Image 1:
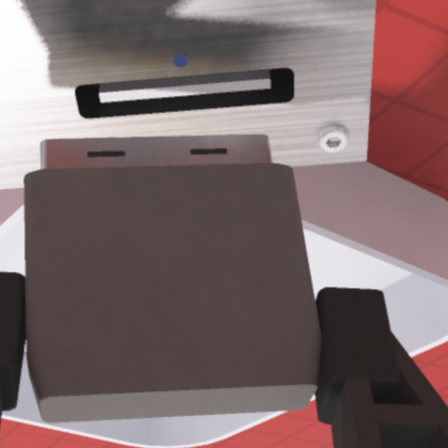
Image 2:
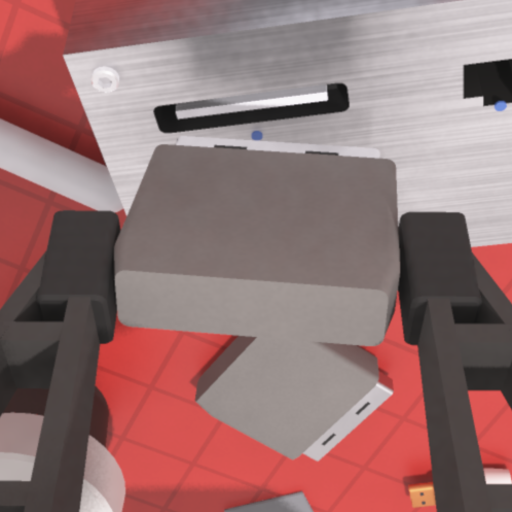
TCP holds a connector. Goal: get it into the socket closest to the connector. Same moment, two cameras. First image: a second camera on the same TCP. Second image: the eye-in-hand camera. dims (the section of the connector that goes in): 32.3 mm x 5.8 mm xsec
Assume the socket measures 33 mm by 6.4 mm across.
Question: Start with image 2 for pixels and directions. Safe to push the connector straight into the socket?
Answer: Not yet. Swing the connector's rear end 6° right and 15° farther from the camera, pivoting on its leading end. Twist it 10° counterclockwise, as seen from its rear end. Shift the connector 4.3 mm left and 0.5 mm farther from the camera. Then slide it straight in.
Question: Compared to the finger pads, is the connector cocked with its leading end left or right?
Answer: right
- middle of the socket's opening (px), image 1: (184, 93)
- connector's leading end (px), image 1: (154, 147)
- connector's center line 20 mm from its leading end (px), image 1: (166, 270)
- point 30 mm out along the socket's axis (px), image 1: (186, 232)
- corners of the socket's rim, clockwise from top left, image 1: (72, 85), (294, 66), (294, 102), (80, 119)
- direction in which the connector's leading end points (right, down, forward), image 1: [-0.08, -0.88, 0.46]
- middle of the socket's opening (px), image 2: (251, 108)
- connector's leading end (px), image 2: (277, 157)
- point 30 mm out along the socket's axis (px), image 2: (249, 243)
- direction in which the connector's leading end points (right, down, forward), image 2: [0.11, -0.54, 0.84]
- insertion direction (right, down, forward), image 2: [0.01, -0.74, 0.68]
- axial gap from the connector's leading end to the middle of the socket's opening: 12.3 mm
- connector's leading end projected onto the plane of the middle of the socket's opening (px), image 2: (276, 106)
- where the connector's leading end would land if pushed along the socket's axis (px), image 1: (156, 95)
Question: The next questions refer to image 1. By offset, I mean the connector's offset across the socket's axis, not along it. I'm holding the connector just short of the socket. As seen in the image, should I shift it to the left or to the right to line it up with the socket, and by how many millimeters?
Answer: To the right, 4.3 mm
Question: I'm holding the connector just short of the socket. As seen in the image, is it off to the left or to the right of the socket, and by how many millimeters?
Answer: To the left, 4.3 mm
